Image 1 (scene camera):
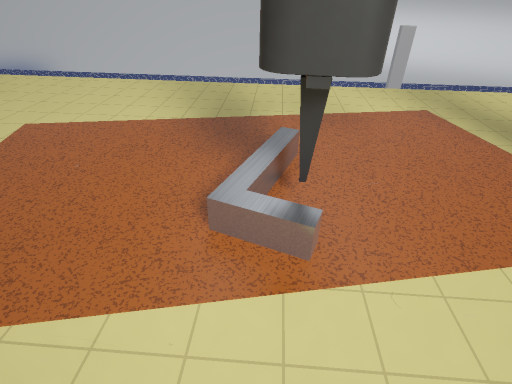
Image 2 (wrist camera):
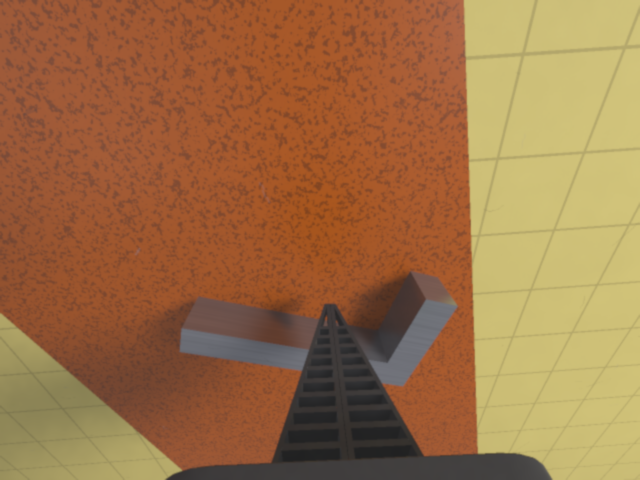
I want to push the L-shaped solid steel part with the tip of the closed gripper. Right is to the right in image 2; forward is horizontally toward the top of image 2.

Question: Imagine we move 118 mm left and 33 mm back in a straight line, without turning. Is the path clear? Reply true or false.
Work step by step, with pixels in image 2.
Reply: Path of the gripper's tip: (329, 307) to (115, 358)
Height above the table: 15 mm to 15 mm
After 37 mm, a finger hits the L-shaped solid steel part at (249, 339).
Answer: false
